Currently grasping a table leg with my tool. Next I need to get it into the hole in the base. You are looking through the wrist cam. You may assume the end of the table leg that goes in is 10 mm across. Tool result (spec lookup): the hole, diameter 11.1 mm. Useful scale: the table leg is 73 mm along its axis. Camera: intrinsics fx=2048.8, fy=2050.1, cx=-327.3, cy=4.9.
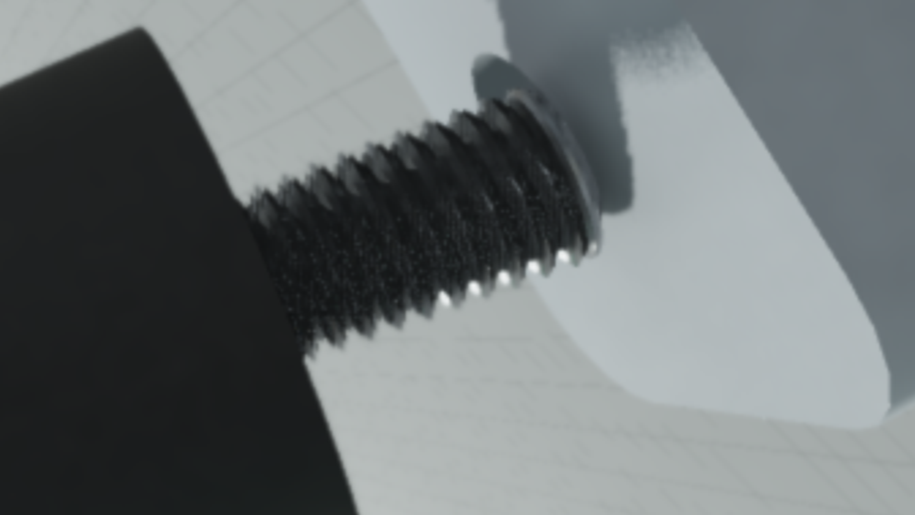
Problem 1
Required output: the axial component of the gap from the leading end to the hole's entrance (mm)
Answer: 1 mm
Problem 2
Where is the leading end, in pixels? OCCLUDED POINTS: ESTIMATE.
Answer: [560, 170]
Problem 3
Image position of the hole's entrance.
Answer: [534, 141]
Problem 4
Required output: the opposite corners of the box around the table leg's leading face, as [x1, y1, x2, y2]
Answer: [517, 85, 605, 255]
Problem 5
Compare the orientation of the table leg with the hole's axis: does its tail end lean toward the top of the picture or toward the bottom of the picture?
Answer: up
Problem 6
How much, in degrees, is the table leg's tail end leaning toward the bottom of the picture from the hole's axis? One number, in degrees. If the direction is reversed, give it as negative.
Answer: -8
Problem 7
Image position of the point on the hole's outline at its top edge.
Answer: [477, 55]
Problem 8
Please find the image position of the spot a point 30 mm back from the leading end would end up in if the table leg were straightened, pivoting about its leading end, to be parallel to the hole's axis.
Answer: [61, 442]
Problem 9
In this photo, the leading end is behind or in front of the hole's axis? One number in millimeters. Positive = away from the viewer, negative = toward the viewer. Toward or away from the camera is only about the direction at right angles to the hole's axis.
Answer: -4
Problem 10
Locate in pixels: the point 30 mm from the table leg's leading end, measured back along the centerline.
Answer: [24, 367]
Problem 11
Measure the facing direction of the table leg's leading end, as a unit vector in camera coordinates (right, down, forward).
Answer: [0.92, -0.37, -0.12]
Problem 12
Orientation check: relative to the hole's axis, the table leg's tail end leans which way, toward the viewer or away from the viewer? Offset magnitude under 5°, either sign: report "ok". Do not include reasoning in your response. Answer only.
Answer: away
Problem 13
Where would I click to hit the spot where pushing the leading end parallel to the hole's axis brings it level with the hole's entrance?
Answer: [576, 161]
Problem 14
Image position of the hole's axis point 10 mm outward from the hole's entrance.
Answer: [374, 228]
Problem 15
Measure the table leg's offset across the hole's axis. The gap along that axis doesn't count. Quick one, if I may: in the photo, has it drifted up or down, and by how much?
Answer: Down, 2 mm
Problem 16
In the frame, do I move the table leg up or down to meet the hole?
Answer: up
